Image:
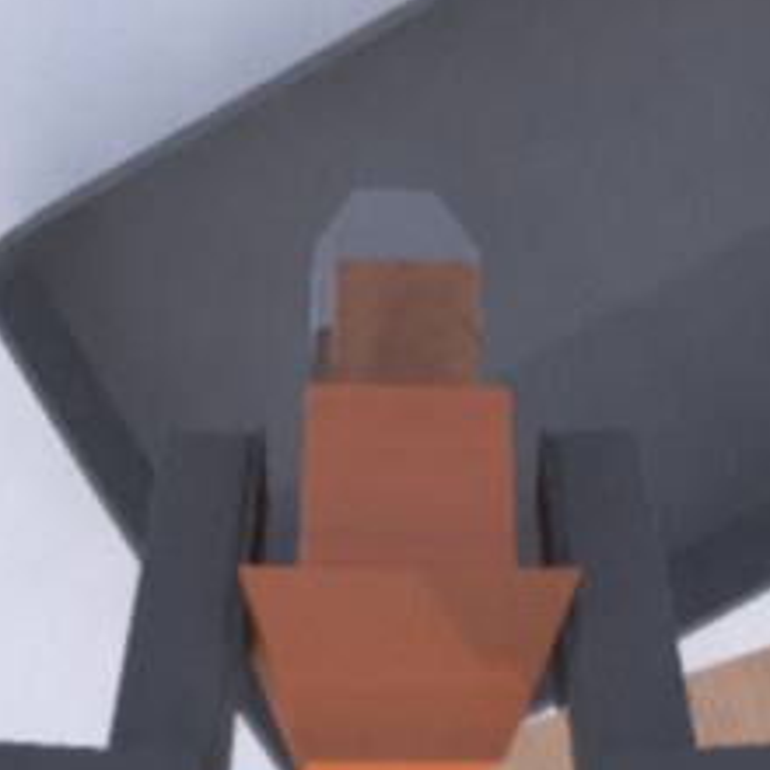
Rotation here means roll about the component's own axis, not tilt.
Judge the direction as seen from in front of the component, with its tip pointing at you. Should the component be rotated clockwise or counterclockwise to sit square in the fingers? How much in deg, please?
clockwise, 4°
